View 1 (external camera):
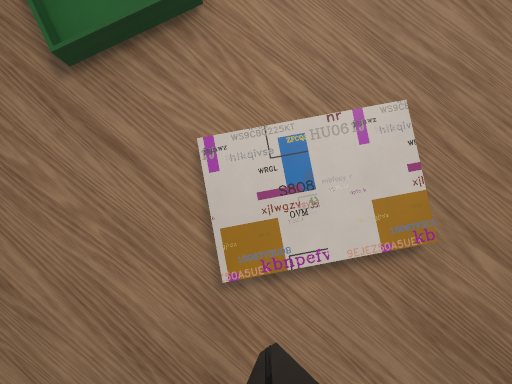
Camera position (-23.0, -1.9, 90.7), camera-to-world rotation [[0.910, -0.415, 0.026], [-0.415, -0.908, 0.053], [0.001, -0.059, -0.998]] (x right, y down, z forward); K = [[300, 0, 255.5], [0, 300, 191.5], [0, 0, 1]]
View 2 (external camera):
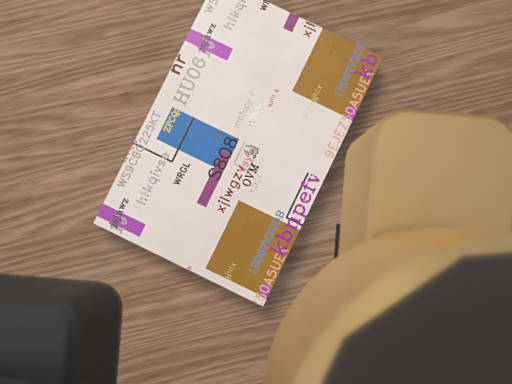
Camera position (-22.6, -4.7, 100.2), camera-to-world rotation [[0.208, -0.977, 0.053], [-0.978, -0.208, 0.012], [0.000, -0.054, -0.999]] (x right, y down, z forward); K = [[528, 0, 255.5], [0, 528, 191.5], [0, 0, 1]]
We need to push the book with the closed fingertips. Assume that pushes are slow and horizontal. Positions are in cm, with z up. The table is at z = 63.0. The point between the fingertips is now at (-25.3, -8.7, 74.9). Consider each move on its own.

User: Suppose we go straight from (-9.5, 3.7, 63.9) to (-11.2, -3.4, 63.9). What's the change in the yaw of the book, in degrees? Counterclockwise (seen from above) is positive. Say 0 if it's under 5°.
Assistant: -25

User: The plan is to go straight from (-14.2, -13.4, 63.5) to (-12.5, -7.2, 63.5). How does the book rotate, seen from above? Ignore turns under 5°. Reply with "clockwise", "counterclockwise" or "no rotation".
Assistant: counterclockwise

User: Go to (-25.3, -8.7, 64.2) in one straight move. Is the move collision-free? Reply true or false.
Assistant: true

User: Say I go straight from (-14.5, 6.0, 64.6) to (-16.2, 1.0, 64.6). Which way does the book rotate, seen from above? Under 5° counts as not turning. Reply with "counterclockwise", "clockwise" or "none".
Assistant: none

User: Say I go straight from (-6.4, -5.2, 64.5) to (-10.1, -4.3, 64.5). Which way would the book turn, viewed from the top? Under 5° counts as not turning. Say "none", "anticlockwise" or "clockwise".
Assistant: none

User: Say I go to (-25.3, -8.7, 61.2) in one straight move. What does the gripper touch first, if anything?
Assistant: The table

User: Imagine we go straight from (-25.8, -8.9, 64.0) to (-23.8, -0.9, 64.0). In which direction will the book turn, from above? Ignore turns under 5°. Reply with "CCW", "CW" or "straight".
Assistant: CW

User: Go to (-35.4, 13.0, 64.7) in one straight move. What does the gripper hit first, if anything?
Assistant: Nothing

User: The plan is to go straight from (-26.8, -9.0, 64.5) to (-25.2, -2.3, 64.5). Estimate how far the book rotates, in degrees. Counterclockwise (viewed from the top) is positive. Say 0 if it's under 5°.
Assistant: -20

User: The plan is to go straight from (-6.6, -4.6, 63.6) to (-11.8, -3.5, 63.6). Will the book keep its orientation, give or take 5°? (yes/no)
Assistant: yes

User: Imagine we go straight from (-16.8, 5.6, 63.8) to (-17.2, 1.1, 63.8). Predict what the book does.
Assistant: It slides along with almost no turn.

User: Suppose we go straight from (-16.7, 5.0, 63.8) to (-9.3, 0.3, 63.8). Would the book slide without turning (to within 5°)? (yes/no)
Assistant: no
